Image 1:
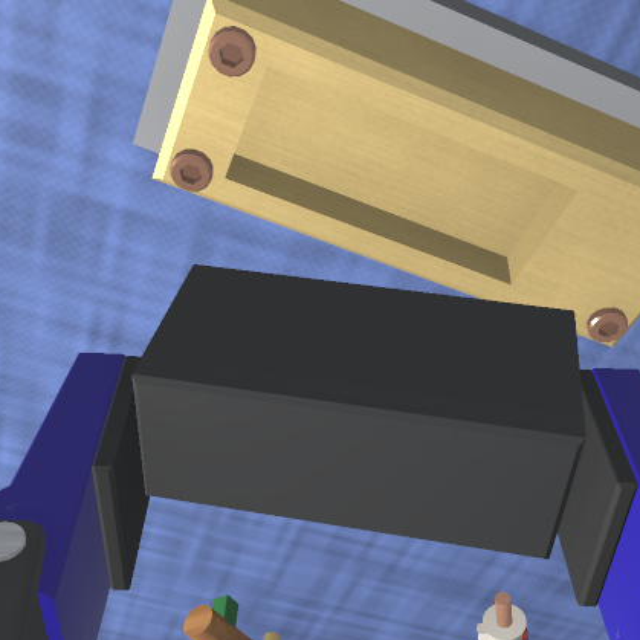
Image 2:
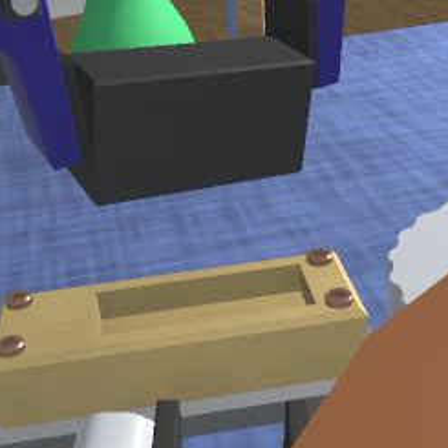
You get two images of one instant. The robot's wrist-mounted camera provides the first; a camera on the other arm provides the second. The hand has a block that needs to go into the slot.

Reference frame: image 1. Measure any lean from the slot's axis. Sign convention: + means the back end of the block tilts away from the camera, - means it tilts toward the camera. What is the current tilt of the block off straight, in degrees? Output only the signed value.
-7
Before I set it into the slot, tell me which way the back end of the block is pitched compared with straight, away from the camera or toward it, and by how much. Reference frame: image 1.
Toward the camera by 7°
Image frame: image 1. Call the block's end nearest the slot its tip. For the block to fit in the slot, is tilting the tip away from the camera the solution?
No
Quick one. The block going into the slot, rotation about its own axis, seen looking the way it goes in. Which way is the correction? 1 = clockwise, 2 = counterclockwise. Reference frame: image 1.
1
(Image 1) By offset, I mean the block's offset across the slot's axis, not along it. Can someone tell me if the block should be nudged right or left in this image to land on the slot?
It should be nudged right.
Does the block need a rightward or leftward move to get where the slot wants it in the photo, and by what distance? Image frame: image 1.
Rightward, 4 mm
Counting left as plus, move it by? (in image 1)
-4 mm
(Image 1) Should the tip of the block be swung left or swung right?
It should be swung left.
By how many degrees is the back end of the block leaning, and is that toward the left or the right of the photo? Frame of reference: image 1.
6°, toward the left.
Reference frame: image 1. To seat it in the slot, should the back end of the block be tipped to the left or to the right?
right
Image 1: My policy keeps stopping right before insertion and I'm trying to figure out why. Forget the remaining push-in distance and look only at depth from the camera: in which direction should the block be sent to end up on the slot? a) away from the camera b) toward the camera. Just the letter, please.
b
